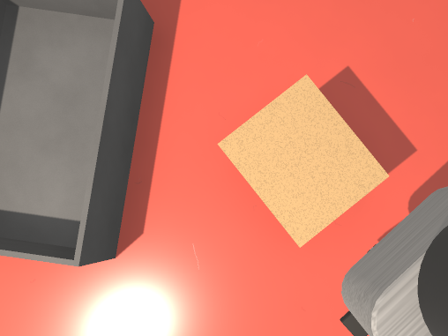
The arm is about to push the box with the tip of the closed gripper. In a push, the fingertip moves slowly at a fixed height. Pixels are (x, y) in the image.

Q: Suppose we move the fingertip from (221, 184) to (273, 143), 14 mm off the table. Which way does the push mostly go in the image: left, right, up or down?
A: right

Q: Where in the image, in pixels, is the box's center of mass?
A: (300, 167)

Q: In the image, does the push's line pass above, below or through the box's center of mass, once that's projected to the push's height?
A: Above it

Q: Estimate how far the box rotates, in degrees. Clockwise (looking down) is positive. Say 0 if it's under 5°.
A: 36
